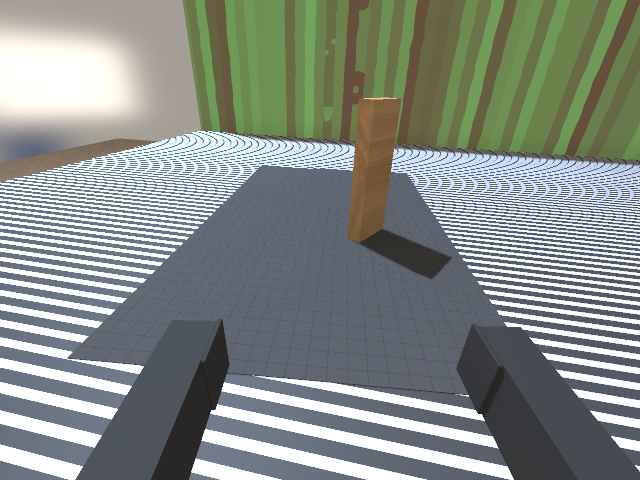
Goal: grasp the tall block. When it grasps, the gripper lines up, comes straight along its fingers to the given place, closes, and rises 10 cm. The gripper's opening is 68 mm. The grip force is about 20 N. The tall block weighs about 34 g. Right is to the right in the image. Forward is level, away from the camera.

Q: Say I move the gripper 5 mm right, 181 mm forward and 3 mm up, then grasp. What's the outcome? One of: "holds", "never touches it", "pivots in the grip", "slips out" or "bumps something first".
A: bumps something first

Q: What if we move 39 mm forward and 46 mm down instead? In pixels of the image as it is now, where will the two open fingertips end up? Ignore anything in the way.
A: [260, 348] and [403, 351]

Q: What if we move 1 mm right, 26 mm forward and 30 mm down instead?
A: [253, 346] and [419, 349]

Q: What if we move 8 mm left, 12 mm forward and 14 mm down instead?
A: [217, 344] and [414, 347]

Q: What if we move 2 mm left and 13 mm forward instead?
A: [229, 311] and [439, 315]
